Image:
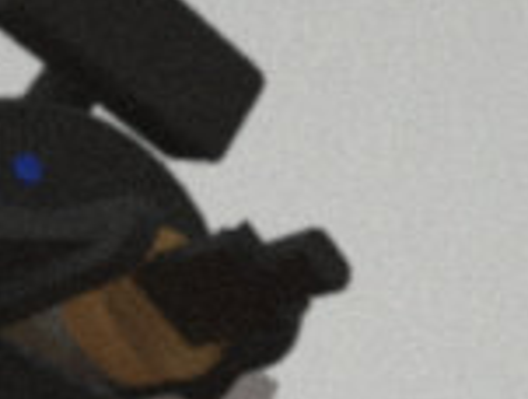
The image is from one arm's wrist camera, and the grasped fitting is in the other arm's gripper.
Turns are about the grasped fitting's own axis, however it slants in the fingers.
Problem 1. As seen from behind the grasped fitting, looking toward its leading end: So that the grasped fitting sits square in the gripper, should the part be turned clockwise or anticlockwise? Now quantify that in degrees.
clockwise, 18.6°
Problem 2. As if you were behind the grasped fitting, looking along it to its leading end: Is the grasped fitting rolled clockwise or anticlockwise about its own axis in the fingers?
anticlockwise
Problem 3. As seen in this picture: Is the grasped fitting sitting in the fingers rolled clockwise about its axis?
yes
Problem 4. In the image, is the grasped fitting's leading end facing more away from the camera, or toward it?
toward
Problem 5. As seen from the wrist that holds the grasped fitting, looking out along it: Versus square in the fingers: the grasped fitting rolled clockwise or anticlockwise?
anticlockwise
